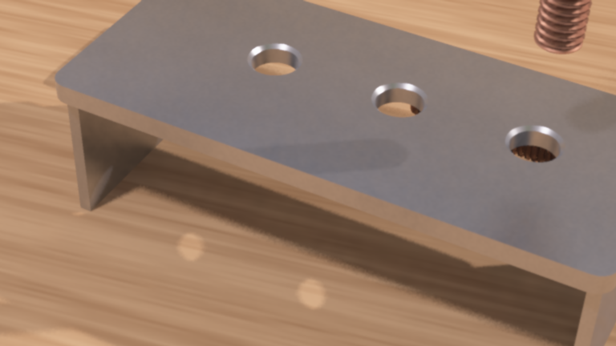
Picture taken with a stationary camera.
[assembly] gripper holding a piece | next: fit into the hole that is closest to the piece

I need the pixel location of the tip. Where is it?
(558,41)
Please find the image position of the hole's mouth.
(535,143)
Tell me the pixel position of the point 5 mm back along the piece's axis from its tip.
(562,20)
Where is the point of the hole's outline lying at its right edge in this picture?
(561,147)
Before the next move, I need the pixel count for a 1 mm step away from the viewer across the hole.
2.9
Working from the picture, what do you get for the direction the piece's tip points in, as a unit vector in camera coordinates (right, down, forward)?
[-0.02, 0.75, 0.66]
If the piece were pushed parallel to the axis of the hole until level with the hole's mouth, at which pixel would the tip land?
(540,142)
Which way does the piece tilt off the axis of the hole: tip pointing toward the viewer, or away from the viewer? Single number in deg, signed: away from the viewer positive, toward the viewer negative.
0
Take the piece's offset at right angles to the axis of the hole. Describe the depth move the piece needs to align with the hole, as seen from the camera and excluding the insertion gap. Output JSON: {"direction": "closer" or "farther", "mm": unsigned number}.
{"direction": "closer", "mm": 0.7}
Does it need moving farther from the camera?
No.
